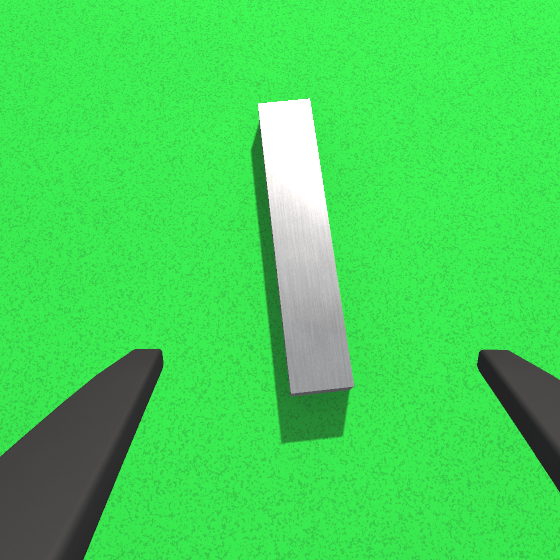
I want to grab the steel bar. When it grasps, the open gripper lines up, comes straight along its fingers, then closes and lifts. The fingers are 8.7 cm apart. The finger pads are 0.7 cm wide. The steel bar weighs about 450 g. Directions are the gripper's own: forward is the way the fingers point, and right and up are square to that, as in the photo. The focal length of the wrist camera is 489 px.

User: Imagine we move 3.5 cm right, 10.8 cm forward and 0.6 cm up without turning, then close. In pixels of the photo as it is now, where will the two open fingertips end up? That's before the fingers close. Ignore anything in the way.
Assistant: (286, 229) and (469, 229)

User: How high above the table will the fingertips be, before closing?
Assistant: 1.0 cm

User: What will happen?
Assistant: A finger hits the steel bar on the way in.

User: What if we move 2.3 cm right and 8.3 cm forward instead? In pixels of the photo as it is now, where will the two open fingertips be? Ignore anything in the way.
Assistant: (260, 258) and (461, 259)

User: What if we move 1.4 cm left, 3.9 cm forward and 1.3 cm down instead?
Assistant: (152, 333) and (394, 334)

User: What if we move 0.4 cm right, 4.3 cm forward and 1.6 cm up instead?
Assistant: (199, 252) and (451, 252)

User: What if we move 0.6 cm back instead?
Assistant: (157, 369) and (486, 370)
